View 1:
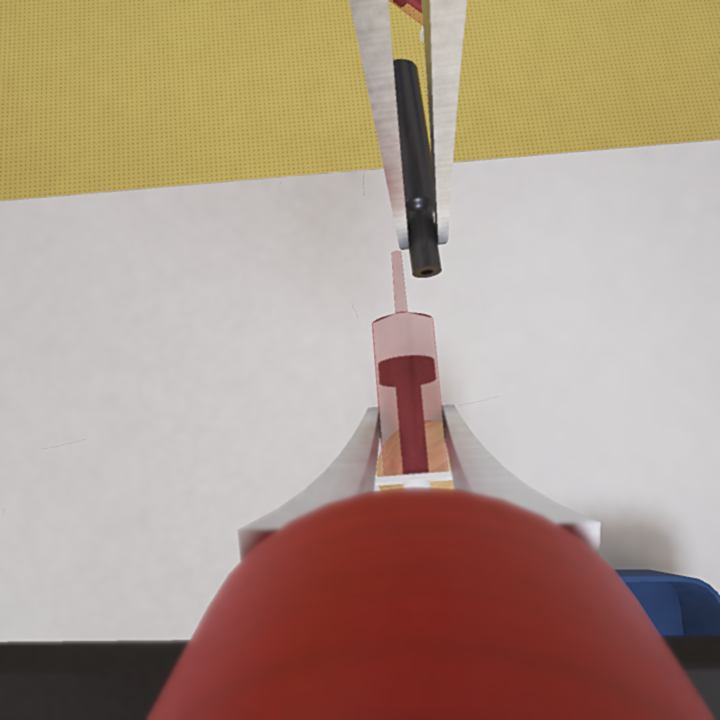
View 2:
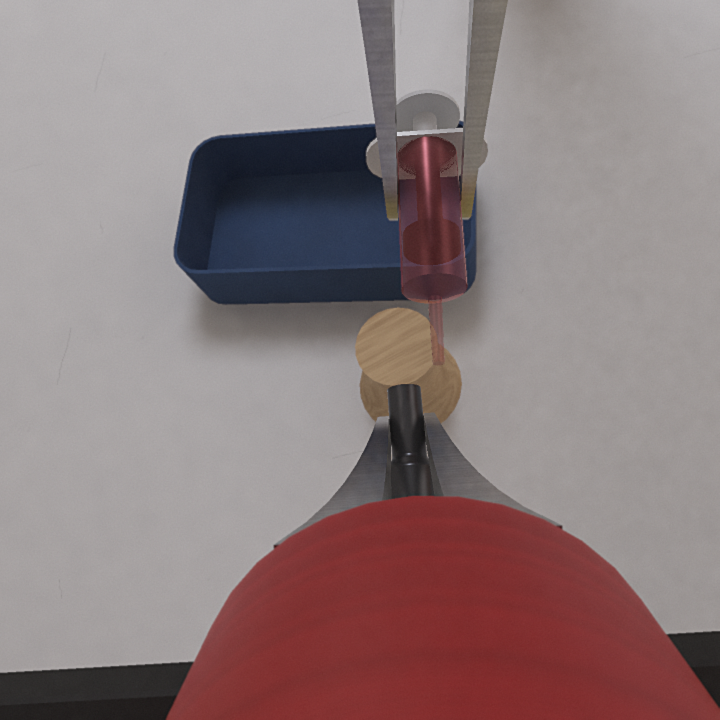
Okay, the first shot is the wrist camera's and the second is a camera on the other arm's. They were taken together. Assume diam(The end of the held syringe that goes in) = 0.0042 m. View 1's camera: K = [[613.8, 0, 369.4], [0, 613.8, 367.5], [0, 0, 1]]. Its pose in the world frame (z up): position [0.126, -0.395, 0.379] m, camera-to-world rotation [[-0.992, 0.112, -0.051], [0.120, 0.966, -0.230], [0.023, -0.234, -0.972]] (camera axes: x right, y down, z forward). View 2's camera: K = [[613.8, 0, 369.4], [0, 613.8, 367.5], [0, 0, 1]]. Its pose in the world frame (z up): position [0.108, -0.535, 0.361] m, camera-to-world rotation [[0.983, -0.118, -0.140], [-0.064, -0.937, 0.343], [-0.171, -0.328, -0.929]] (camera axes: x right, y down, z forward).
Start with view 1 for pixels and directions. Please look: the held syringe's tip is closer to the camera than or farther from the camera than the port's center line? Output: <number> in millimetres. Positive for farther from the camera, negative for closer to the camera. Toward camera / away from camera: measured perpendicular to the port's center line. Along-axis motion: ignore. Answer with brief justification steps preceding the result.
View 1: tip at (396, 252), port at (427, 272)
View 2: tip at (438, 363), port at (403, 389)
Let g be the gap along the axis, d the offset away from view 1's camera, and s the offset to the right in view 1
s ≈ -9.3 mm
In view 1 it looks -7.7 mm out along the axis: 0.93 g + 0.37 d + 0.01 s = -7.7
In view 2 it looks 6.4 mm out along the axis: 0.95 g - 0.3 d + 0.02 s = 6.4
Solving: g = 0.2 mm, d = -21.2 mm
Final answer: -21.2
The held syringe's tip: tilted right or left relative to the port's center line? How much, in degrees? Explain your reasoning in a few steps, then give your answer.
Tip at (396, 252)
50 mm back along its center line: (409, 405)
If it were straight, that would be at (416, 404)
The difference has a component of 7.2 px left
At about 3.3 px/mm, that's 7.2 / 3.3 = 2.2 mm
Its back end leans asin(2.2 / 50) = 3° that way, so its tip points right
Final answer: right, 3 deg
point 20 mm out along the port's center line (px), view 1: (434, 325)
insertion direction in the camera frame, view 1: [-0.12, -0.97, 0.24]
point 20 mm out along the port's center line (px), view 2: (399, 331)
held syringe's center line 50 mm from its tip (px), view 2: (429, 213)
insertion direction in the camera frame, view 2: [0.06, 0.94, -0.34]
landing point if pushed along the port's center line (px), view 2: (438, 364)
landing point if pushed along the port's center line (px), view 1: (396, 252)
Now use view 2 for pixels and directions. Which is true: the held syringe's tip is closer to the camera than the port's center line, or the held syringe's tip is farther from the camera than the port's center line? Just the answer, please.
closer
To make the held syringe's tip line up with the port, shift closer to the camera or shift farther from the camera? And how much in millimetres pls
farther, 20.5 mm
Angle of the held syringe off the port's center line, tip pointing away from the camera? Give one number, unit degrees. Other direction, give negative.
0
